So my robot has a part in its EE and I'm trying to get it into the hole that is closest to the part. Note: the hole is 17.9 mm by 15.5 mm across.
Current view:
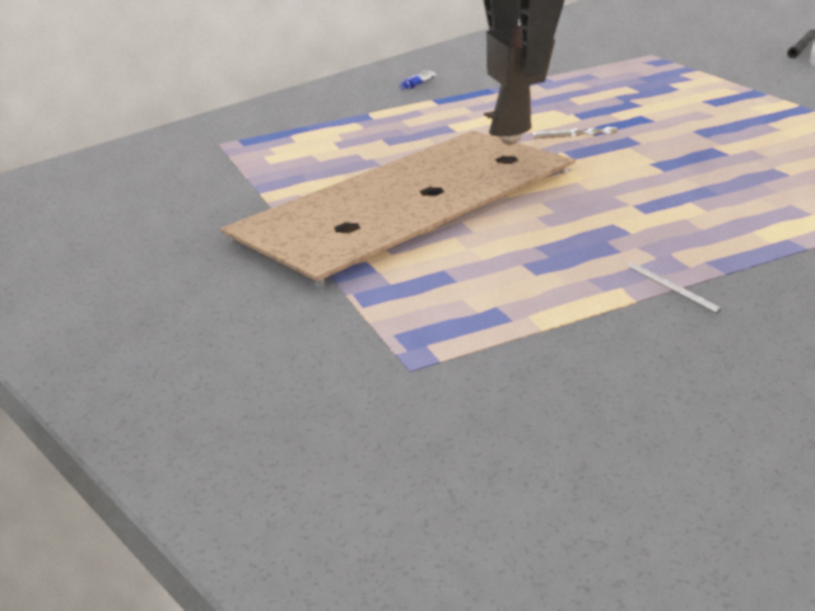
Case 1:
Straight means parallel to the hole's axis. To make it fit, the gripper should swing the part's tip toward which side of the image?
Right
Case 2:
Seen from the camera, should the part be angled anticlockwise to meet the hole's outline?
Yes
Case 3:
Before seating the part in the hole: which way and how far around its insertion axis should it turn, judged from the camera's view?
counterclockwise 15°
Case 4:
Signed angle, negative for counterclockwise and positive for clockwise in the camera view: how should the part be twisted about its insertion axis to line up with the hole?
-15°
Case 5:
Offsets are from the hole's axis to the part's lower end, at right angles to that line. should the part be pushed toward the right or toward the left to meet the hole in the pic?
toward the left
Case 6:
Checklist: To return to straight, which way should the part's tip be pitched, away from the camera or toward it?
The tip should be pitched 7° toward the camera.
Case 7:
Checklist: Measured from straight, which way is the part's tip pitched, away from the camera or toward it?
The tip is pitched 7° away from the camera.
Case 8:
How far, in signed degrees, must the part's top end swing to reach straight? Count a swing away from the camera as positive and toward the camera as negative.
+7°
